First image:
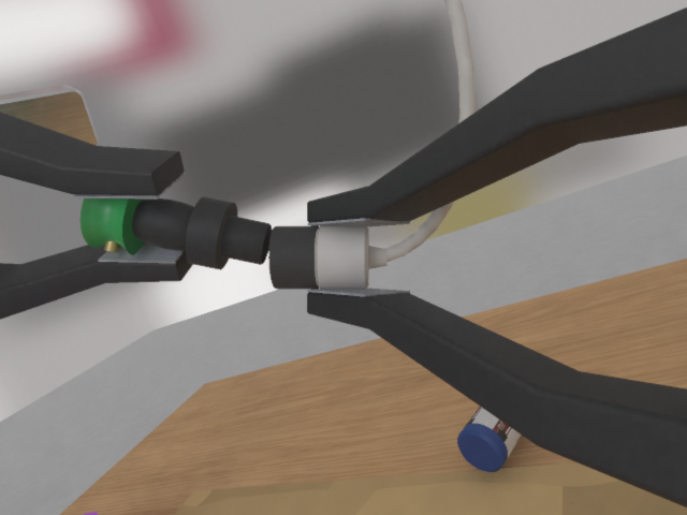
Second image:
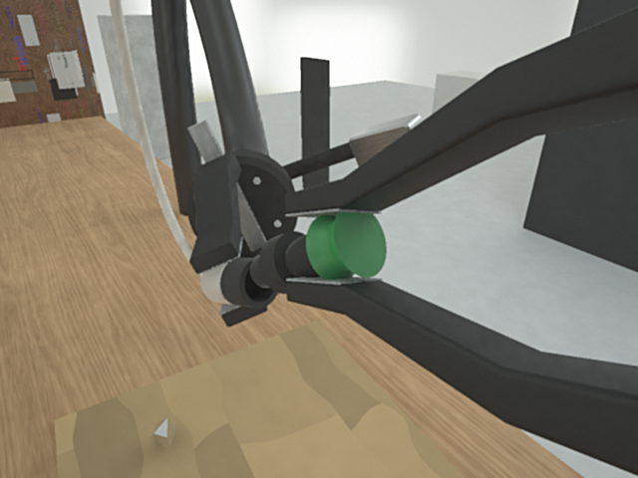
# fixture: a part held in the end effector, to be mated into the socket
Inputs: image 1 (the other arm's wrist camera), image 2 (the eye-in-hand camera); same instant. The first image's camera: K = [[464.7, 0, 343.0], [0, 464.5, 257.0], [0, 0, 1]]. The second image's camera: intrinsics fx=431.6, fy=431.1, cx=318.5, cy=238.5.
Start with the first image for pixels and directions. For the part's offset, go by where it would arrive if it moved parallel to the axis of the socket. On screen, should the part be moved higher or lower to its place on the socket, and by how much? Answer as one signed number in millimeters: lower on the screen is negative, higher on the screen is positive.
-4.4 mm
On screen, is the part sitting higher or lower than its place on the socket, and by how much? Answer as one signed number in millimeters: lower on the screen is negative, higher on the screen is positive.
+4.4 mm
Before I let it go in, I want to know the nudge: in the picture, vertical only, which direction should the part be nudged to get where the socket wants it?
Down
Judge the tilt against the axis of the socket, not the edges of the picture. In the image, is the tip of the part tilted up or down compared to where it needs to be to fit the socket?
down
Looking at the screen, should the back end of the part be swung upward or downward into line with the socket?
downward
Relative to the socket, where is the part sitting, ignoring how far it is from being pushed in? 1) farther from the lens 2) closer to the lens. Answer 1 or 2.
2
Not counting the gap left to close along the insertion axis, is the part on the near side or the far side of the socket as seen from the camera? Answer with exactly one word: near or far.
near
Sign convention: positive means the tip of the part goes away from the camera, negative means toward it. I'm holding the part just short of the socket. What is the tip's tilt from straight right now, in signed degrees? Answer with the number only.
4
